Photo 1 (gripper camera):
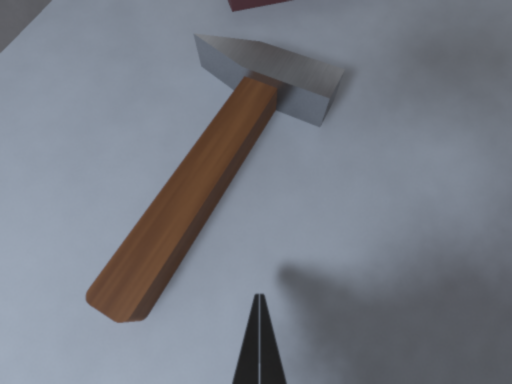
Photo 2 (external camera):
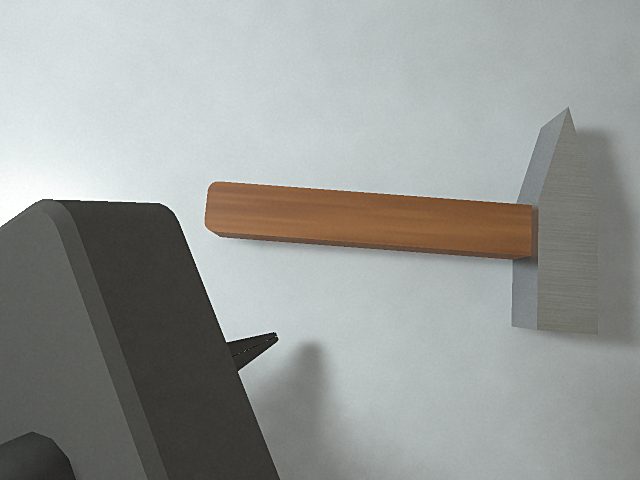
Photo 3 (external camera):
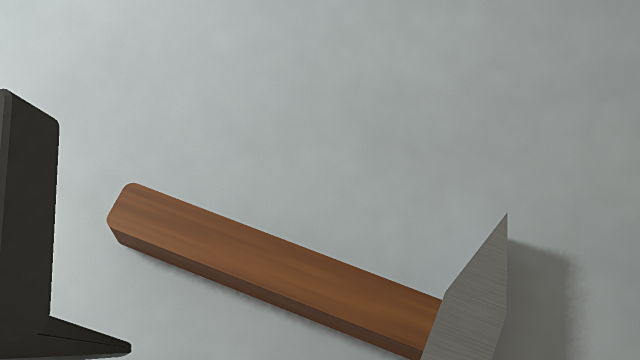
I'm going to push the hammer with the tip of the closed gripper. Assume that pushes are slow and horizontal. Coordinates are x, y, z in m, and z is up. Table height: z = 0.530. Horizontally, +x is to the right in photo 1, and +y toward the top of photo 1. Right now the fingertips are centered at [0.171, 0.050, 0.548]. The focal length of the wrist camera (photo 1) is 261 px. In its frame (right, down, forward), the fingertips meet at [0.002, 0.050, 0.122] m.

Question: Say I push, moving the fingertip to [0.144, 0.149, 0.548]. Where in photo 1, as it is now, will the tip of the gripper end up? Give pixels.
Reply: [214, 127]

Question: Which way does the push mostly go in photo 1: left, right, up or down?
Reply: up

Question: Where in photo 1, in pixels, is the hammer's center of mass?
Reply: [268, 86]

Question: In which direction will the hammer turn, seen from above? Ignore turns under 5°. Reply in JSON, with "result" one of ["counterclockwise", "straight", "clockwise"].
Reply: {"result": "clockwise"}

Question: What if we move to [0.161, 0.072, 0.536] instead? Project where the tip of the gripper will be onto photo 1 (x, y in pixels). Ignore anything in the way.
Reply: [240, 256]

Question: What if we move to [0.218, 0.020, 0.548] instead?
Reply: [371, 376]

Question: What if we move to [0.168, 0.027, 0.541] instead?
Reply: [252, 352]
